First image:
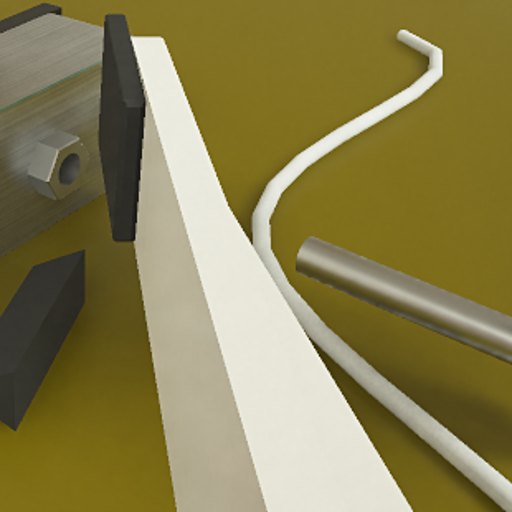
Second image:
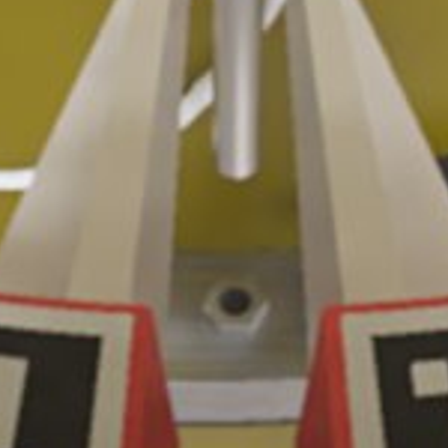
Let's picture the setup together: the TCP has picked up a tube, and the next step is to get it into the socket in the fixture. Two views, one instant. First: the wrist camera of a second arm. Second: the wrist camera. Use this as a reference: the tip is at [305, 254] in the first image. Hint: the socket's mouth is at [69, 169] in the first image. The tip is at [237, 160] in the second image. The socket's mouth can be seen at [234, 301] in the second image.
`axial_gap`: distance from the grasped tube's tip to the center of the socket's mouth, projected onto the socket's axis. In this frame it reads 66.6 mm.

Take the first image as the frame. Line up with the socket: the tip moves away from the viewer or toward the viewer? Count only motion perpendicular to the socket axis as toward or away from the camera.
away

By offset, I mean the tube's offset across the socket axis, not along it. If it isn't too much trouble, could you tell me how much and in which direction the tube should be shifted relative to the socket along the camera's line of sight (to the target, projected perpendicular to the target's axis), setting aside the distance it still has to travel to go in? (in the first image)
1.2 mm away from the camera

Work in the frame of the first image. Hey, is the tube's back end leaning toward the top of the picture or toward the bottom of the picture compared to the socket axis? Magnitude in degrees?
down, 1.5°

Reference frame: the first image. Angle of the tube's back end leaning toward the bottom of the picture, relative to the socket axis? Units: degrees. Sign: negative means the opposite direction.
1.5

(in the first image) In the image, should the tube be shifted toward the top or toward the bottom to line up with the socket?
Toward the bottom

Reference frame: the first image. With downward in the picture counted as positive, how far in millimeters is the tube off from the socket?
-1.6 mm
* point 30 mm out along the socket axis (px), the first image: [166, 207]
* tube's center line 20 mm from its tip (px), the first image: [393, 291]
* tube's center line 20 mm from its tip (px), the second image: [237, 87]
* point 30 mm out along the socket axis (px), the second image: [235, 246]
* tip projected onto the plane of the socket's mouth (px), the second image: [235, 308]
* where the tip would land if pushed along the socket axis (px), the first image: [69, 162]
